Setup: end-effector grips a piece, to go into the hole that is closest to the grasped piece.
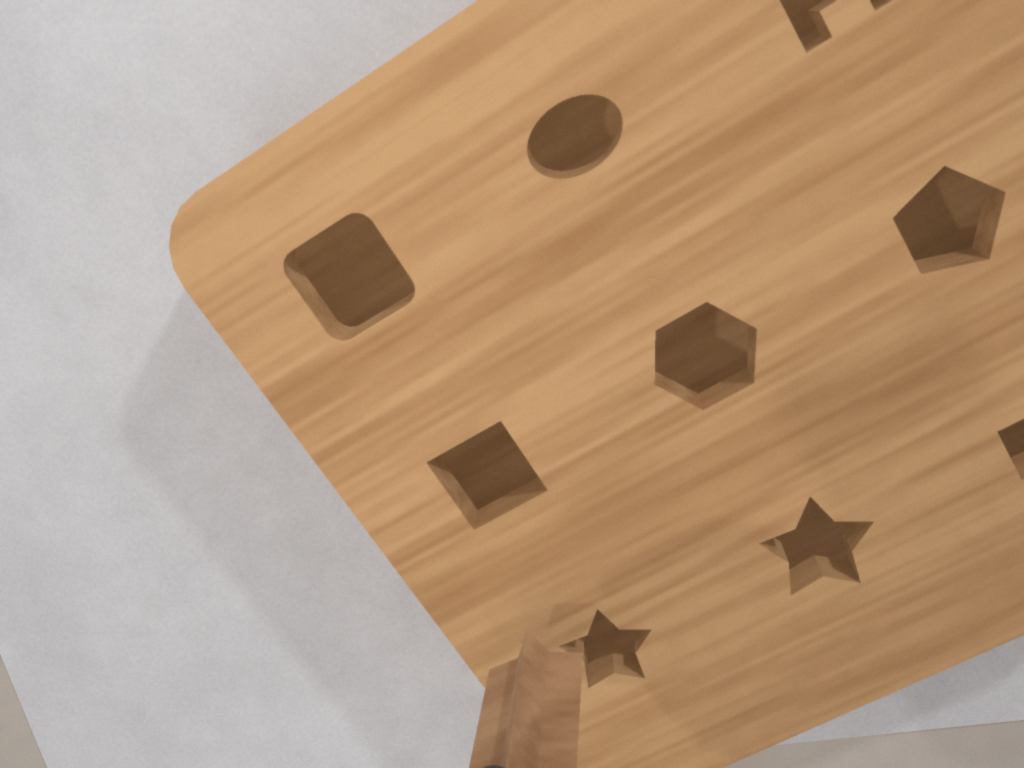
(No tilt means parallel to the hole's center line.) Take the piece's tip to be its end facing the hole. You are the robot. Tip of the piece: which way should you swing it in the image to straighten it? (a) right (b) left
b

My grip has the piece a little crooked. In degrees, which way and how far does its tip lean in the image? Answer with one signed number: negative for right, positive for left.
-2°

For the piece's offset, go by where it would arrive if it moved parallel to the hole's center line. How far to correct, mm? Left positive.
-11.5 mm

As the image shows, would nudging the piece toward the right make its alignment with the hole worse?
No

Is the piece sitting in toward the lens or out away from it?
in

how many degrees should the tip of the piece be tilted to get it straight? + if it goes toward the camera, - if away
+4°

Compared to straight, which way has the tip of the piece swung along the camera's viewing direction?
Away from the camera
